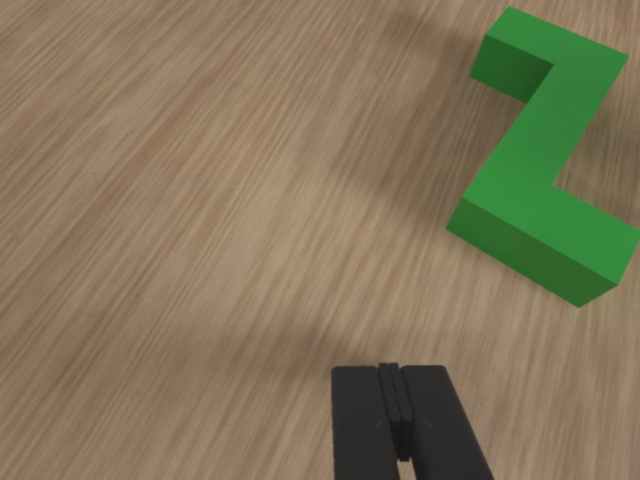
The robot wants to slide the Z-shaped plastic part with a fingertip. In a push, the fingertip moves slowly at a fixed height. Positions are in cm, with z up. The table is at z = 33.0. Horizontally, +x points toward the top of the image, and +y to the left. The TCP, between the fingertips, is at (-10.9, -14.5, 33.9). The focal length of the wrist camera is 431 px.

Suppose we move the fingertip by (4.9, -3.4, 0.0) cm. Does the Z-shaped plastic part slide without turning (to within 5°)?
Yes
